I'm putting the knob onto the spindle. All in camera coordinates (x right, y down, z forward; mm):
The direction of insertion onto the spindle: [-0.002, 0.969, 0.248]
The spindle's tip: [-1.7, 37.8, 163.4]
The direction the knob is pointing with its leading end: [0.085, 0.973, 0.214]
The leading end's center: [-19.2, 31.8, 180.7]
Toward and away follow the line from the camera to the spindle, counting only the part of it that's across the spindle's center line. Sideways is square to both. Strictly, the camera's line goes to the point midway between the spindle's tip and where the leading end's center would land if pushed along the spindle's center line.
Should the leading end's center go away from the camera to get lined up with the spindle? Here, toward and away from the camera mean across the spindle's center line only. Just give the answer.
no

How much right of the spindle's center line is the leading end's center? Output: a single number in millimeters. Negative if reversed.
-16.2

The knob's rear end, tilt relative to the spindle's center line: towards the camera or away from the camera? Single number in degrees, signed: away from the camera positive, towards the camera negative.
2.3

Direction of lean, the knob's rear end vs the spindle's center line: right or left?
left
